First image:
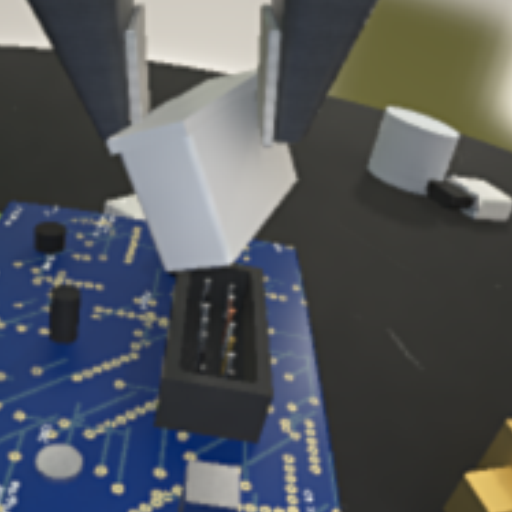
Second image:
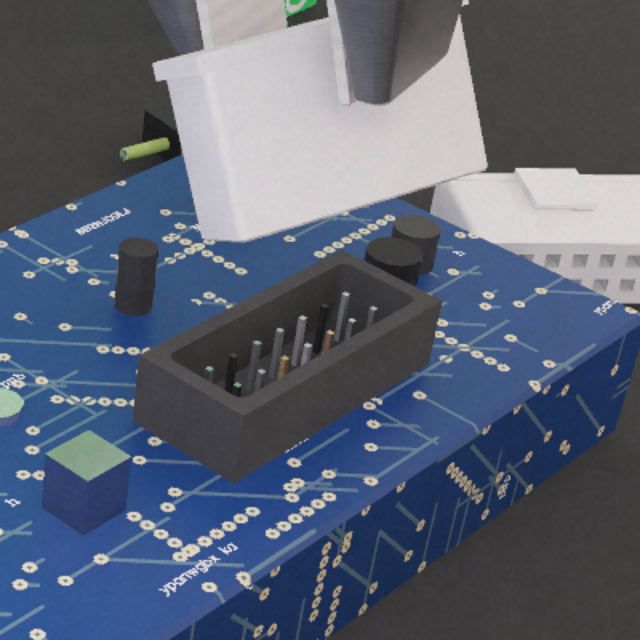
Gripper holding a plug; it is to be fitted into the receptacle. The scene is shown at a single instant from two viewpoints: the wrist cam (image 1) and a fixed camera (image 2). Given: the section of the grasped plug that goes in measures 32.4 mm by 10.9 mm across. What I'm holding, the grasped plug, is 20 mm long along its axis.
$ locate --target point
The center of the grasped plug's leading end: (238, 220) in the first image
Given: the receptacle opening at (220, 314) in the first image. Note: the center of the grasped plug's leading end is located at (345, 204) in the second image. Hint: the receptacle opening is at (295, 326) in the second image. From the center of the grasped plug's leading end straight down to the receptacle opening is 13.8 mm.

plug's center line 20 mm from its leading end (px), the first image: (198, 99)
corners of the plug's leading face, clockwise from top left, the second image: (199, 241), (439, 169), (491, 168), (242, 243)
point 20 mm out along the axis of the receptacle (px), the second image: (320, 172)
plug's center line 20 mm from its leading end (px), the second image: (309, 28)
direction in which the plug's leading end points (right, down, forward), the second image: [0.23, 0.94, 0.23]
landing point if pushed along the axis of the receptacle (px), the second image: (327, 308)
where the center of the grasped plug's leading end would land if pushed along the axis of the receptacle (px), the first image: (220, 294)

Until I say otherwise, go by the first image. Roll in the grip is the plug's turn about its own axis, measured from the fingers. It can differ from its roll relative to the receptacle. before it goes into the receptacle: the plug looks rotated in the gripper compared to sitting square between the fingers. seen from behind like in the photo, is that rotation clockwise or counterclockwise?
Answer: clockwise

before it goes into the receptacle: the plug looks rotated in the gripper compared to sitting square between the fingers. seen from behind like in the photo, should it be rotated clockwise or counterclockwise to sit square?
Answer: counterclockwise

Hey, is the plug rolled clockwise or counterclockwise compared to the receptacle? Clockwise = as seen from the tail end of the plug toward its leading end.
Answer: clockwise

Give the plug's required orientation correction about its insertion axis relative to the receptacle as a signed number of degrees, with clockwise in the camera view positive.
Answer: -22°

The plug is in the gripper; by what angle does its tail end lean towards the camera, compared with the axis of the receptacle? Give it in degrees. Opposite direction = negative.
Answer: -1

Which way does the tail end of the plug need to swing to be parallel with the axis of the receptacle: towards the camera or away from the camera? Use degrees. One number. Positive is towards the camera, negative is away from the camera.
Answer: 1

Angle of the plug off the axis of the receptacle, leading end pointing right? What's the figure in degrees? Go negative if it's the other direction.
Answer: 29

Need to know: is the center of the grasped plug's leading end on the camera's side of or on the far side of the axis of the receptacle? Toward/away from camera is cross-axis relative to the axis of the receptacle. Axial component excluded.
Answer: far side
